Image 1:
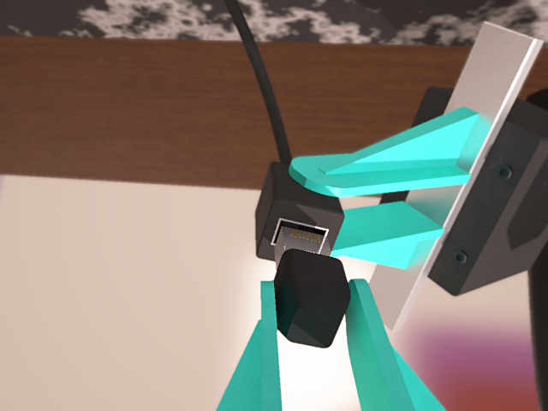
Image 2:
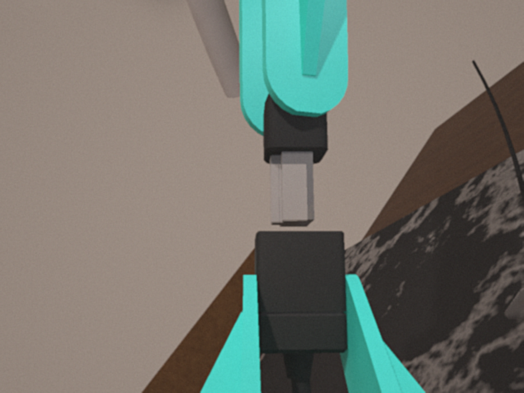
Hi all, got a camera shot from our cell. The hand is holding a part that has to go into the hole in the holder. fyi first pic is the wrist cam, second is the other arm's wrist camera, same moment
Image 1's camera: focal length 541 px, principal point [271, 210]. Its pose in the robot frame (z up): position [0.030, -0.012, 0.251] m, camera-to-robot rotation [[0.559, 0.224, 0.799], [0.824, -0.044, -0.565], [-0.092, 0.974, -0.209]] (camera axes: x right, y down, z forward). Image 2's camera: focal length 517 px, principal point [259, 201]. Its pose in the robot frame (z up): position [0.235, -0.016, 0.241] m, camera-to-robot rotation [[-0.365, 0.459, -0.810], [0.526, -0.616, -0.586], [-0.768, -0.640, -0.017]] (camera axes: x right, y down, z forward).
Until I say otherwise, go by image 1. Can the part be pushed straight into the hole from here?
Yes. It's lined up and straight, so push it straight in.
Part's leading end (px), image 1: [300, 242]
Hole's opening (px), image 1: [299, 236]
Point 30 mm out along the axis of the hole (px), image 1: [312, 312]
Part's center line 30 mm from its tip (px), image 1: [313, 320]
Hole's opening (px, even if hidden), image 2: [296, 235]
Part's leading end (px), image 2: [295, 223]
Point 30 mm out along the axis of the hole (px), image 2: [294, 104]
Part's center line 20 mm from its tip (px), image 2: [294, 136]
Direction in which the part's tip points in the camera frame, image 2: [0.01, 0.99, -0.16]
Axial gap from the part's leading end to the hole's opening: 2.5 mm
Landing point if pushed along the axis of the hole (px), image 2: [296, 235]
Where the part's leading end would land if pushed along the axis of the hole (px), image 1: [299, 236]
